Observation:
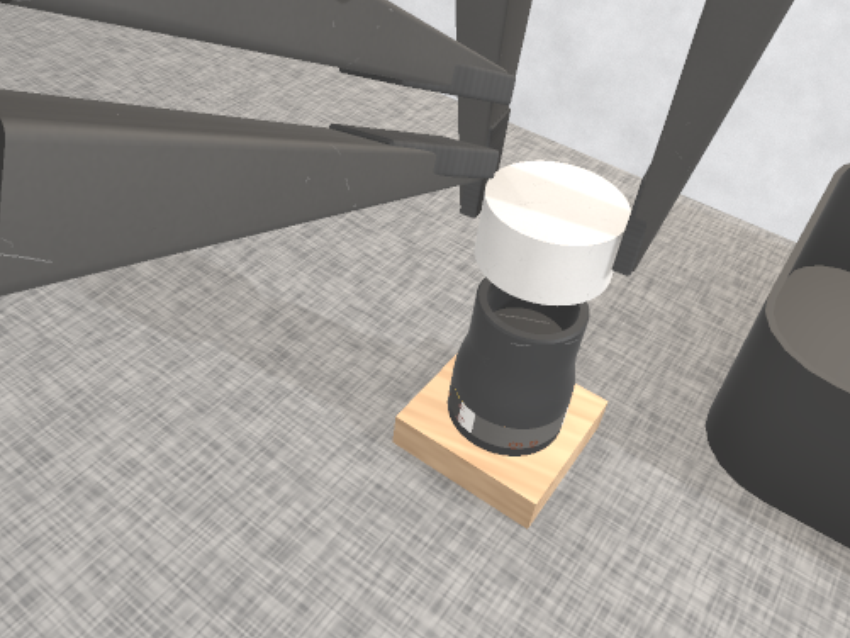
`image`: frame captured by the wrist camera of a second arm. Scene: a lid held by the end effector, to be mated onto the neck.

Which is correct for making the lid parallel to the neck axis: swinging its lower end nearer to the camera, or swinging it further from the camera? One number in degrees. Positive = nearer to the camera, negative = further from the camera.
0
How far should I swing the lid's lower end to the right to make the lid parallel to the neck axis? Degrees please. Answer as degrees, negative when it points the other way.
0
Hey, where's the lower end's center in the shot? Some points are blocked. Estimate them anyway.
(542, 259)
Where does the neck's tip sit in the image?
(533, 301)
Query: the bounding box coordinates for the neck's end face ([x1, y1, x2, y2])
[479, 265, 587, 340]
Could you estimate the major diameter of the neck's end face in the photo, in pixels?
111 px
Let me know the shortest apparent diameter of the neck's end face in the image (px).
71 px
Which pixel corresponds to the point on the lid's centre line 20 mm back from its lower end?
(557, 200)
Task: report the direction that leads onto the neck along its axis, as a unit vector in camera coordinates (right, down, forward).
[-0.09, 0.76, 0.64]
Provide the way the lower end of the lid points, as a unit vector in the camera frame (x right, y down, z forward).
[-0.08, 0.76, 0.64]
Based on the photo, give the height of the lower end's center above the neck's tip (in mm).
15.9 mm
